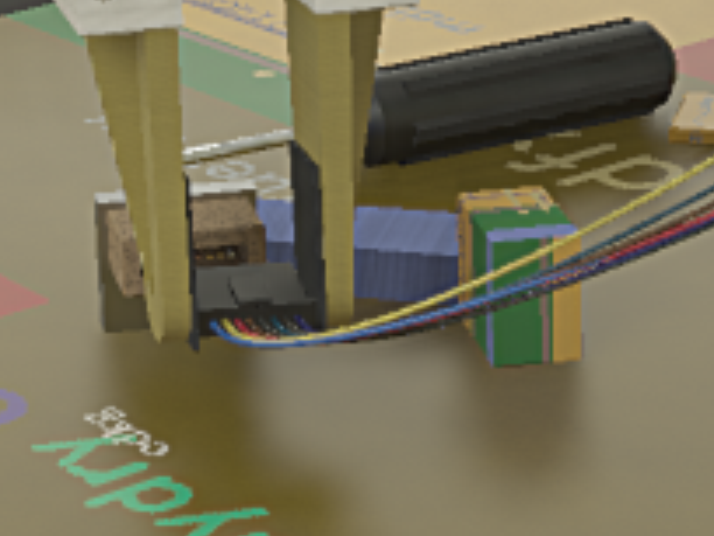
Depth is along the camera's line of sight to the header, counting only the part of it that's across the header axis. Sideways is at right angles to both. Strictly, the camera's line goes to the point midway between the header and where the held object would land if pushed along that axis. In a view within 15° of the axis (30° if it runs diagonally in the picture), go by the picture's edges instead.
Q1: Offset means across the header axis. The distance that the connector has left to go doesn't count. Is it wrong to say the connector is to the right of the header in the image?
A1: No

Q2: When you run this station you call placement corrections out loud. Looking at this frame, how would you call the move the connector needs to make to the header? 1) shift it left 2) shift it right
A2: 1

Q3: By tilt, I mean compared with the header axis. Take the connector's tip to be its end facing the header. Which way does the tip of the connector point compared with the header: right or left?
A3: Right

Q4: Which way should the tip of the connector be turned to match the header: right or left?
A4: Left
